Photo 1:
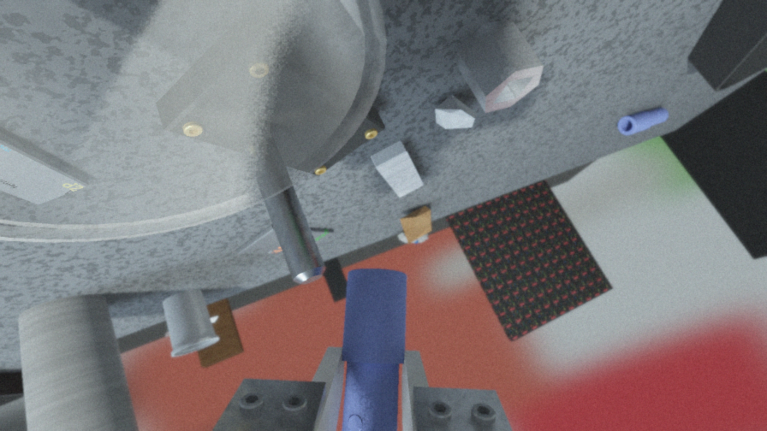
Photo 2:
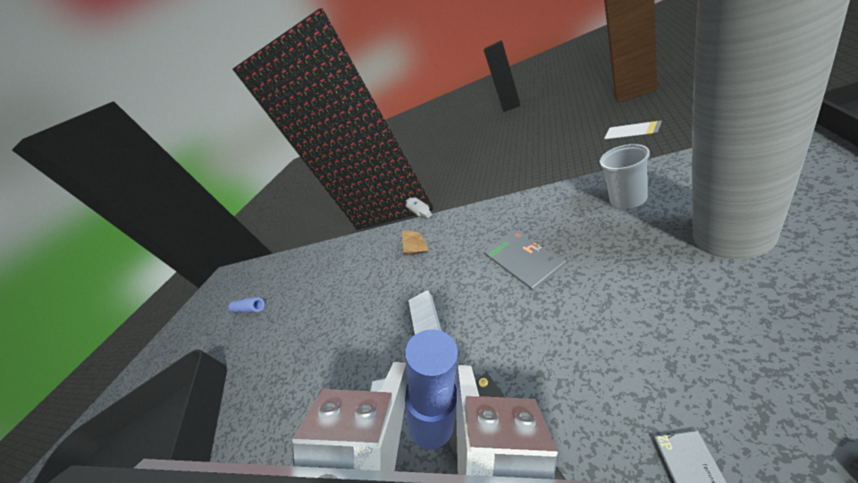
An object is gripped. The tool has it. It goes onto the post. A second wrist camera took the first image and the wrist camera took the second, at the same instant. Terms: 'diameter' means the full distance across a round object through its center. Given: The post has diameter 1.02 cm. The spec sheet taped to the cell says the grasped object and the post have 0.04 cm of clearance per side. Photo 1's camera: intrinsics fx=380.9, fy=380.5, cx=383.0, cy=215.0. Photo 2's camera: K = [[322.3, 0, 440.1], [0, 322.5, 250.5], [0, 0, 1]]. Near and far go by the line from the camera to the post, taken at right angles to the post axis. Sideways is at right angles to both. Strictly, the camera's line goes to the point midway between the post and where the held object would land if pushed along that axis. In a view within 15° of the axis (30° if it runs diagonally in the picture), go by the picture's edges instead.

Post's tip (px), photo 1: (311, 279)
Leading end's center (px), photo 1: (377, 273)
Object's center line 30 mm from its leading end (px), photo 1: (372, 383)
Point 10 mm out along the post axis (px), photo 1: (323, 311)
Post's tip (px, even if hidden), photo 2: (482, 424)
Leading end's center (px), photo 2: (430, 423)
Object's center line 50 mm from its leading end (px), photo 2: (431, 351)
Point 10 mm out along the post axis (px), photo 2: (472, 413)
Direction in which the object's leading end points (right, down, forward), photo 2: [-0.03, 0.76, 0.65]
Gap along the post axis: 6.2 mm
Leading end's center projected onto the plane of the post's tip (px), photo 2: (437, 430)
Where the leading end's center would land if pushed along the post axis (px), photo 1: (369, 255)
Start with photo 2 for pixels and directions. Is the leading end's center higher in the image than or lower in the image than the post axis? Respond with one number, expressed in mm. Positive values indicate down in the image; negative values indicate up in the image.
12.7
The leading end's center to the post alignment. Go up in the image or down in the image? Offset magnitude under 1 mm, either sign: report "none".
Up
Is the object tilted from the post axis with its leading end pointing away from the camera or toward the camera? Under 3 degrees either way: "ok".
Away
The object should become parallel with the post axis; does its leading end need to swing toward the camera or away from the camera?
Toward
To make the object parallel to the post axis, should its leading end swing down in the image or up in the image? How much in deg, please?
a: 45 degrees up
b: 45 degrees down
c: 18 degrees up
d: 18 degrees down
c
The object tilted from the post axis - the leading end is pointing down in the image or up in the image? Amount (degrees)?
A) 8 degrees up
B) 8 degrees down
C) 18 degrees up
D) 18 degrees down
D
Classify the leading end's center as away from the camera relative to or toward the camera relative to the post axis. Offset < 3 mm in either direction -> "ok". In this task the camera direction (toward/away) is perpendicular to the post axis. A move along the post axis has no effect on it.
Away
